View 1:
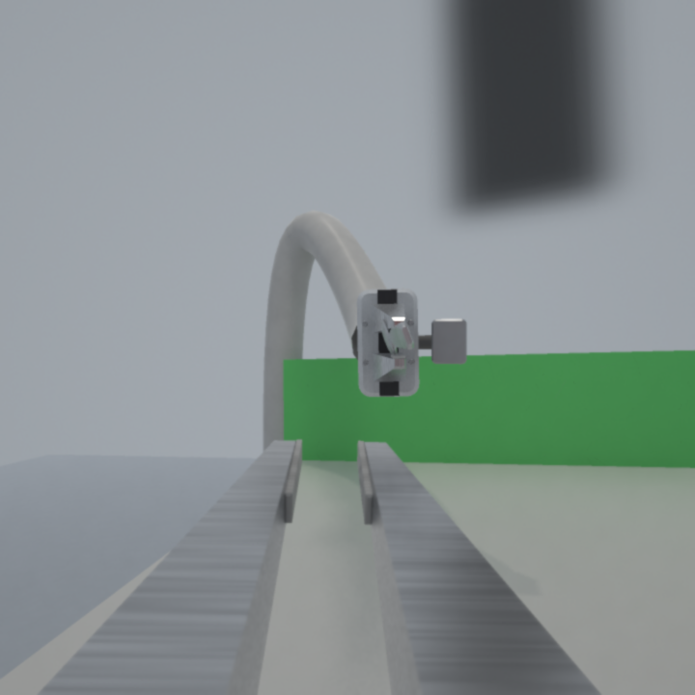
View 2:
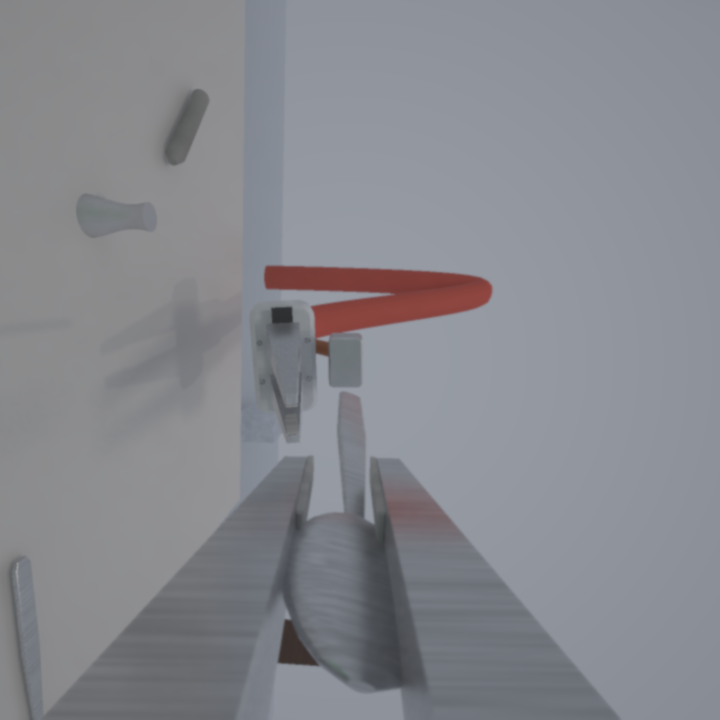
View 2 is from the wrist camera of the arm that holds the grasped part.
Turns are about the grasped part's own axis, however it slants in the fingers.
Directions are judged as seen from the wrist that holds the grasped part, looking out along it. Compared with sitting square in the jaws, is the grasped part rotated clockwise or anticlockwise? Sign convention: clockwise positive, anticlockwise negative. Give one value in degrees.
+19
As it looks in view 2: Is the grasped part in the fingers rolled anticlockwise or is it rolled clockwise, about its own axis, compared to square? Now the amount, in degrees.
19 degrees clockwise
